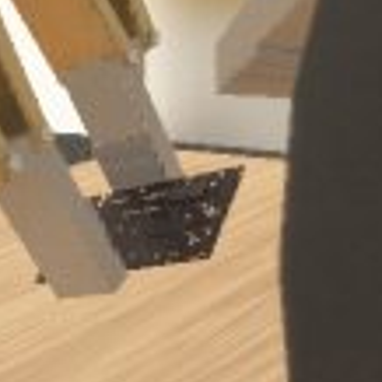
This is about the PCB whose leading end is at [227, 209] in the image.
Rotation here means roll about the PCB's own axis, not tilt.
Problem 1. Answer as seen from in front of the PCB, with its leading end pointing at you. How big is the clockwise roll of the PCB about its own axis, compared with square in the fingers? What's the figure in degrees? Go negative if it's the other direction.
-13
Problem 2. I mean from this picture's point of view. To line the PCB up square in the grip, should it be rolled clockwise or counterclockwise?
clockwise
